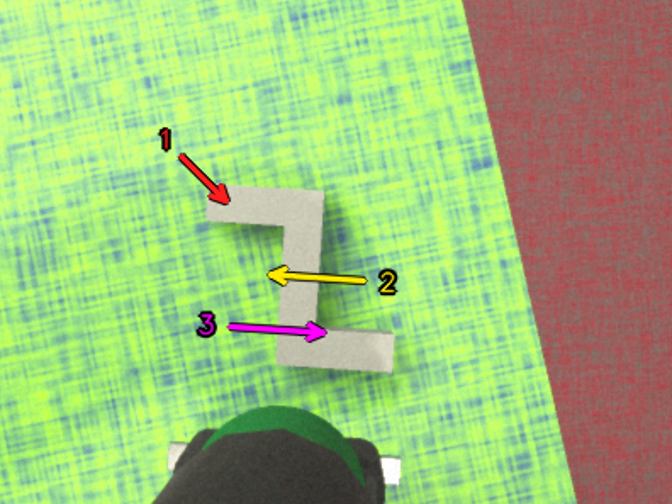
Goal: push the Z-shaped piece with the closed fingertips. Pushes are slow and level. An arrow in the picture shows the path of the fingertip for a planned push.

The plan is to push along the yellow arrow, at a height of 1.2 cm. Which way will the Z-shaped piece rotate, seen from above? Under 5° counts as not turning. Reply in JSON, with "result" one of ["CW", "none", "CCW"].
{"result": "none"}
